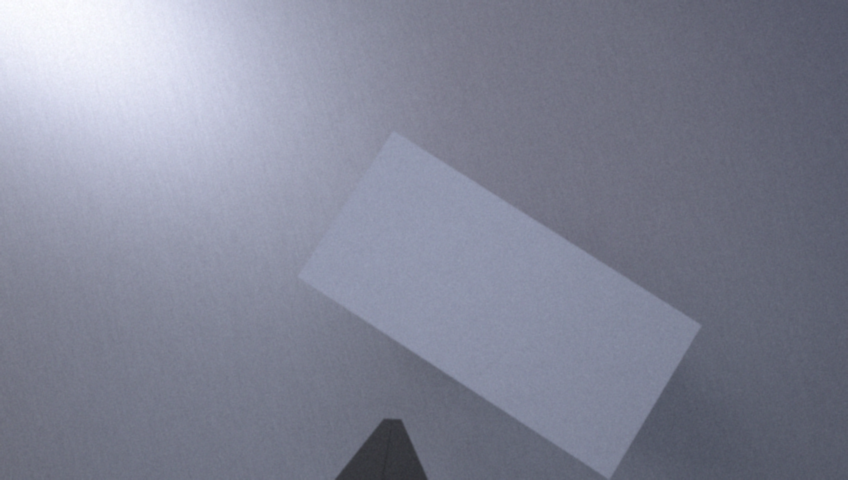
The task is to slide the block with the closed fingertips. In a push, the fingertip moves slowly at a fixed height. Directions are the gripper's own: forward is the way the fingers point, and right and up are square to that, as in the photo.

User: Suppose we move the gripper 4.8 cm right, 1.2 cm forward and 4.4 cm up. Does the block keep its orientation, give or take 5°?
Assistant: No.

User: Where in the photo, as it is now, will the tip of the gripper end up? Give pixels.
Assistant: (519, 312)

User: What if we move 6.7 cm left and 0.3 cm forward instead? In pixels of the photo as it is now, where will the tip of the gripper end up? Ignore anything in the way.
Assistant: (221, 415)

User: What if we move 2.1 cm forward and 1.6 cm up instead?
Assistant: (397, 361)

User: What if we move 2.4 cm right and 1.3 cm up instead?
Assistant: (457, 398)
